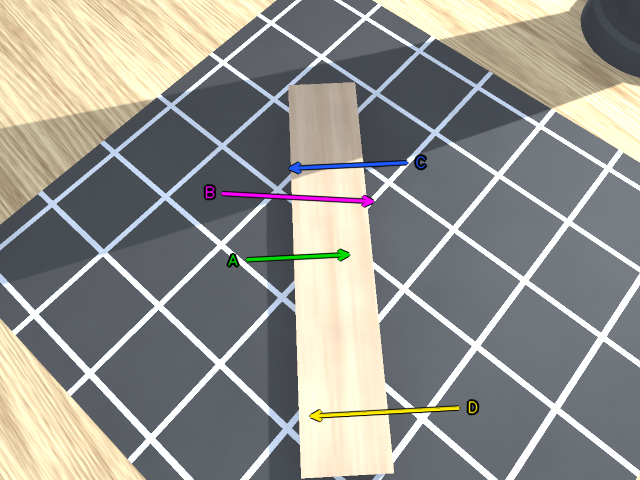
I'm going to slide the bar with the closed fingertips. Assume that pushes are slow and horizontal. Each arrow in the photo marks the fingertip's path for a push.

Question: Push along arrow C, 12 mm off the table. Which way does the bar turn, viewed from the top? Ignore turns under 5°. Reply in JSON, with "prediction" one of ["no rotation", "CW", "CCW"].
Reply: {"prediction": "CCW"}

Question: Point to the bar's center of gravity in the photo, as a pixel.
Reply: [332, 253]
